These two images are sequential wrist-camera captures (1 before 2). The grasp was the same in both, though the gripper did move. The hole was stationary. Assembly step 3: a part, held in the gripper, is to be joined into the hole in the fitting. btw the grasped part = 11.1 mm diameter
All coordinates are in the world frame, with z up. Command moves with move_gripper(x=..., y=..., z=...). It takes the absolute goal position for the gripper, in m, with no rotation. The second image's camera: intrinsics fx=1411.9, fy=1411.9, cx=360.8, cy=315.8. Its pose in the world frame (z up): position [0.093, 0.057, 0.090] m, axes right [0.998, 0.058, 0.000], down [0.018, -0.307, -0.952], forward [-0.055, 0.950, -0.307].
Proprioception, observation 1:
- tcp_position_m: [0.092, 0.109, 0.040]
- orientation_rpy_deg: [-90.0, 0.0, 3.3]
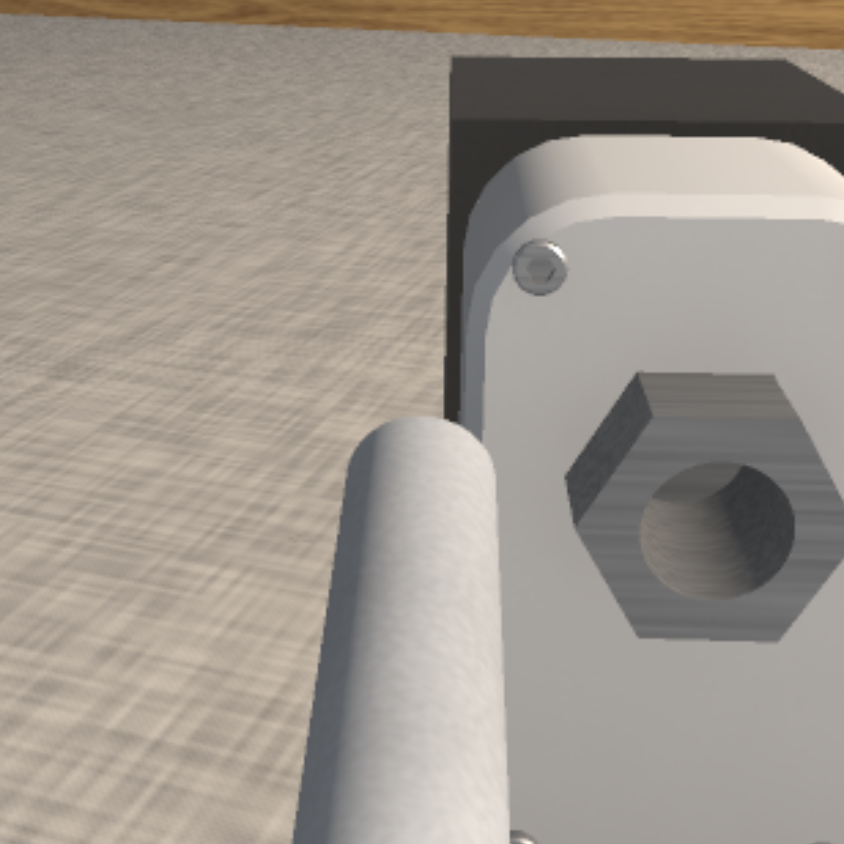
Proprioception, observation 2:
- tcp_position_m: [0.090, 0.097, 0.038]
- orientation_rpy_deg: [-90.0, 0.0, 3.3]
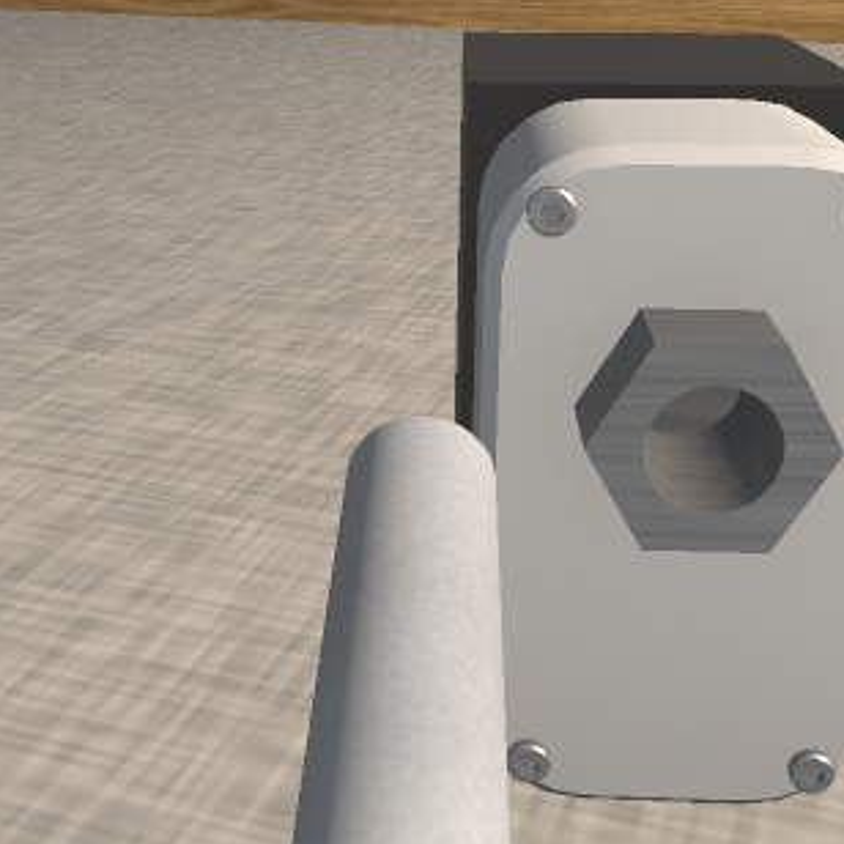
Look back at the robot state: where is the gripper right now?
[0.090, 0.097, 0.038]
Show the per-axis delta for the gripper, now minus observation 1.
[-0.002, -0.012, -0.002]
